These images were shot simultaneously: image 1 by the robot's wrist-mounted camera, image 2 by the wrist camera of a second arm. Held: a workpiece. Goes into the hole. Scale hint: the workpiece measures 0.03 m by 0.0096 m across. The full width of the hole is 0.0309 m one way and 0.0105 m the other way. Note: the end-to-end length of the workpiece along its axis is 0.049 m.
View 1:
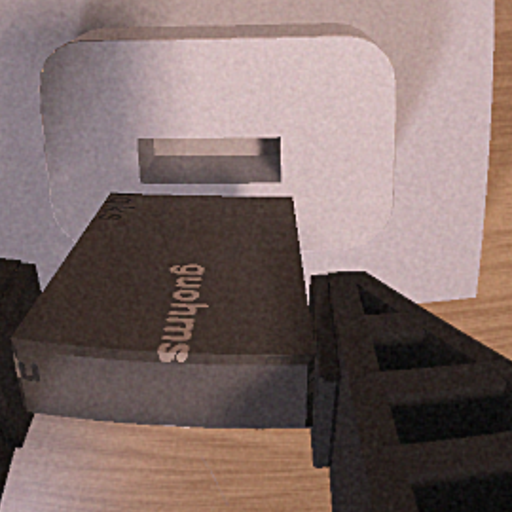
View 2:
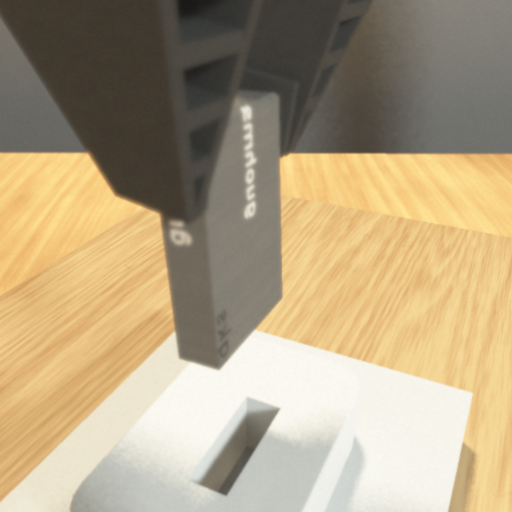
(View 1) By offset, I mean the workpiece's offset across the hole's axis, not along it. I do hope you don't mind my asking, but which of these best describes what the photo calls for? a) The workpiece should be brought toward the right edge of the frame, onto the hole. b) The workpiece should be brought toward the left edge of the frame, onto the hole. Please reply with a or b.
b

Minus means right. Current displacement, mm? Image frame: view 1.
-1 mm

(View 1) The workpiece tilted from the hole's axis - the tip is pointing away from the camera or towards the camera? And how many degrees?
3 deg away

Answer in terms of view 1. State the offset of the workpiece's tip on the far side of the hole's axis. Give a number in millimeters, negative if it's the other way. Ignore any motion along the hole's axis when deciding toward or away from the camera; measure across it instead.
-1

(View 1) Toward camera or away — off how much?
1 mm toward the camera.
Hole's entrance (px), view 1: x=209, y=161
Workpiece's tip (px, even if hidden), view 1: x=201, y=220
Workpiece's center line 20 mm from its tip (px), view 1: x=189, y=272
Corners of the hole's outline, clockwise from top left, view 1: x=136, y=138, x=280, y=136, x=281, y=182, x=140, y=183
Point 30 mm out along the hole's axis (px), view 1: x=194, y=217
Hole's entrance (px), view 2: x=237, y=441
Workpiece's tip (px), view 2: x=234, y=328
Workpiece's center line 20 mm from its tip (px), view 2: x=229, y=248
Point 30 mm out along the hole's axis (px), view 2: x=235, y=345
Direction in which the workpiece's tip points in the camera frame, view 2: [0.03, 0.88, 0.48]
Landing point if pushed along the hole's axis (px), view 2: x=237, y=435
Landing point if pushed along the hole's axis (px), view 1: x=216, y=157

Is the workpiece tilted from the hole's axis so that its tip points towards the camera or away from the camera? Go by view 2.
Towards

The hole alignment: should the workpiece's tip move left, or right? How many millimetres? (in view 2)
0 mm
